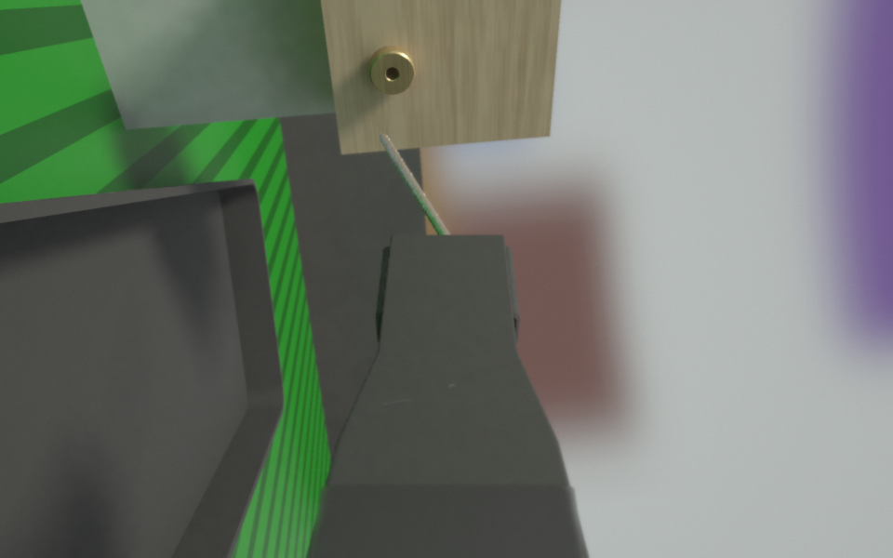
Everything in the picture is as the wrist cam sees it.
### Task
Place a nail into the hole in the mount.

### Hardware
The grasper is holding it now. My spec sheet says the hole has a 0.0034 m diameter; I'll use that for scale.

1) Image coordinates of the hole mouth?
[392, 74]
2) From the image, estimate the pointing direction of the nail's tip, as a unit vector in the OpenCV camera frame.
[-0.36, -0.61, 0.70]
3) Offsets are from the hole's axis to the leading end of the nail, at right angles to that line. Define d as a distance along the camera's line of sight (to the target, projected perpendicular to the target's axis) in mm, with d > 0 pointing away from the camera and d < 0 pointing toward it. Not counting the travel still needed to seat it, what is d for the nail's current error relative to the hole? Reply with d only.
3.2
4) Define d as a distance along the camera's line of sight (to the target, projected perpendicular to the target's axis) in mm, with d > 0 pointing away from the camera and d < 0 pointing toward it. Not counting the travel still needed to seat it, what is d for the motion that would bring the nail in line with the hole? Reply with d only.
-3.2
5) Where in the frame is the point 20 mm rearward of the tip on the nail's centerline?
[407, 175]
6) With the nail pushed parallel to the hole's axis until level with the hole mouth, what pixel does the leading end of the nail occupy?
[374, 88]
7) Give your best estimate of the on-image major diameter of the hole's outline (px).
13
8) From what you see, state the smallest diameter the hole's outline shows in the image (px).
13
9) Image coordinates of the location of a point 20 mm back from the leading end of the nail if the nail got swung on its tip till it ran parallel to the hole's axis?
[385, 178]
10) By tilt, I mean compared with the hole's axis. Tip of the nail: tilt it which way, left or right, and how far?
13° to the right
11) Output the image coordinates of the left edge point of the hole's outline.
[385, 75]
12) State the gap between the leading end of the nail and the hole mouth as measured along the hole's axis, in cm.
2.31
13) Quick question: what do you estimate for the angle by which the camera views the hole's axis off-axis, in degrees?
25
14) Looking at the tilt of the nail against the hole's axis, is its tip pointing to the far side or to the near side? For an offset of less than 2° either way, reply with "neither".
neither
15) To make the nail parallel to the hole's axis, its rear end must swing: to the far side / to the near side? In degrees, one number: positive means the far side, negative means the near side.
-1
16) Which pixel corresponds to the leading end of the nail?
[379, 132]
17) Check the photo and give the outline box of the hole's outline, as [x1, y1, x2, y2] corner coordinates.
[385, 67, 399, 80]
